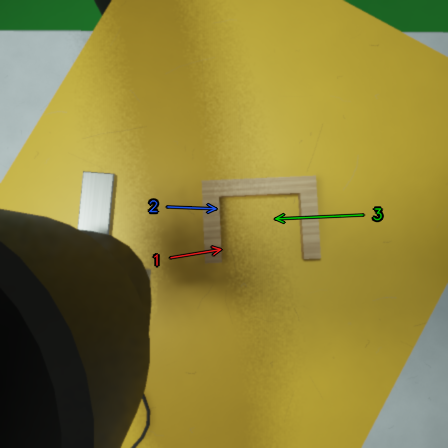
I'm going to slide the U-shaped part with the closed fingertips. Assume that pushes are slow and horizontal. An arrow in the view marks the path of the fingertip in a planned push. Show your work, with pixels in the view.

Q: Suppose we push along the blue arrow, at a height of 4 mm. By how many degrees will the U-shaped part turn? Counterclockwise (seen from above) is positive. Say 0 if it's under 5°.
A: Center of mass: (259, 208)
Path: (167, 206) to (215, 208)
Looking along the push, its line passes 1 mm right of the center of mass.
That leaves almost no lever to turn it.
Answer: 0
